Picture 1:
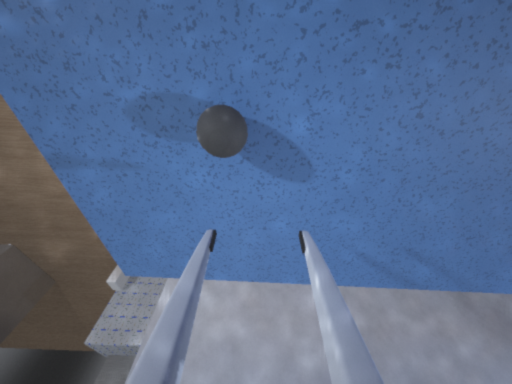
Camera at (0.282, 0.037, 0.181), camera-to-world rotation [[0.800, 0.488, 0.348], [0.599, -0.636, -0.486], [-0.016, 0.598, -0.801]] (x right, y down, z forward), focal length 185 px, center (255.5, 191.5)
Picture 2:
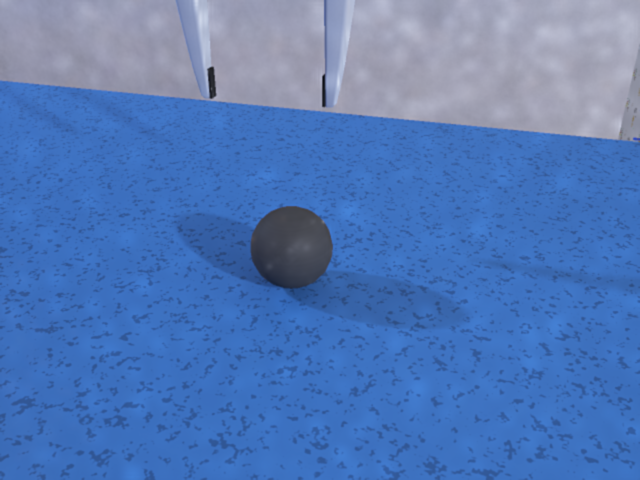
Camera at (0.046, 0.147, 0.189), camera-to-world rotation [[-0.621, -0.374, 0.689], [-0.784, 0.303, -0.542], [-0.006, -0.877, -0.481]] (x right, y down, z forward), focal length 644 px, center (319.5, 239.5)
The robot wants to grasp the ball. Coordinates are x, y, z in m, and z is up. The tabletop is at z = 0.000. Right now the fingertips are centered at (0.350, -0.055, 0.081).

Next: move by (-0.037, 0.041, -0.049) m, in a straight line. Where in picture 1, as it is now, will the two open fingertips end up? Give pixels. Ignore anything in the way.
(213, 142) and (291, 142)

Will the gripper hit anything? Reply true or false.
true

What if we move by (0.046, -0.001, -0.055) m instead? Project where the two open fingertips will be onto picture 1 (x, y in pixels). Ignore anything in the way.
(260, 211) and (318, 212)

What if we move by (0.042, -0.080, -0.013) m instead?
(215, 274) and (273, 275)

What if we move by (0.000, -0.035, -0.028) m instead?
(204, 228) and (269, 229)

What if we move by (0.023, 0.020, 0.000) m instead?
(254, 229) and (338, 230)

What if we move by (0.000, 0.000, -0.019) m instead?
(220, 214) and (295, 215)

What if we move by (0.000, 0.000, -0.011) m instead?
(219, 221) and (296, 222)

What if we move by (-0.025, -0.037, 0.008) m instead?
(165, 250) and (245, 251)

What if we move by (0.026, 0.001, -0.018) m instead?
(244, 227) and (316, 228)
